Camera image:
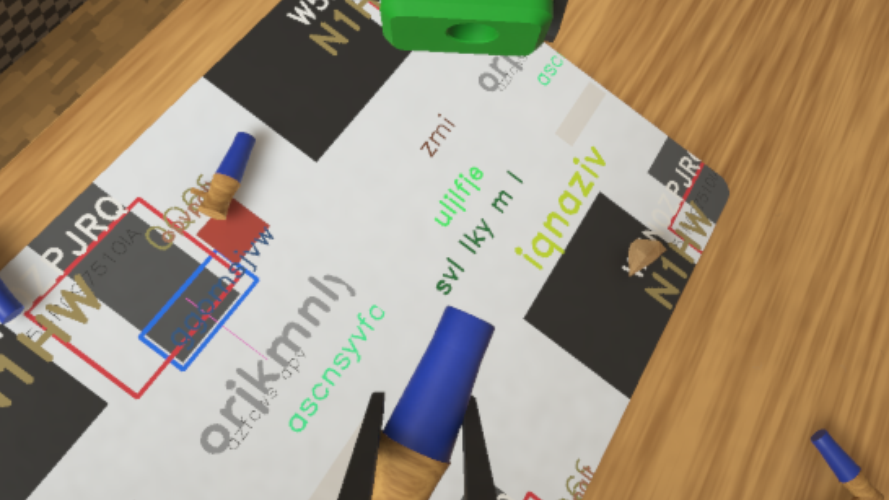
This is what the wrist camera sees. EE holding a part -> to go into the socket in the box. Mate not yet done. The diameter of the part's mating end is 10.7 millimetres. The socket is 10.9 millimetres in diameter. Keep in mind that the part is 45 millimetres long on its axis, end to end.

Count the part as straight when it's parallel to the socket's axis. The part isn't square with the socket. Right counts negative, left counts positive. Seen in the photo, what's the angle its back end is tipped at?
21°
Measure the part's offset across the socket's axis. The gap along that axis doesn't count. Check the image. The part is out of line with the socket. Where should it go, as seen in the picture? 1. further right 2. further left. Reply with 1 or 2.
2
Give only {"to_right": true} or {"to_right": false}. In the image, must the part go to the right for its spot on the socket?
{"to_right": false}
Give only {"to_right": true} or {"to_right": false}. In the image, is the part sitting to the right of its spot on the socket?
{"to_right": true}
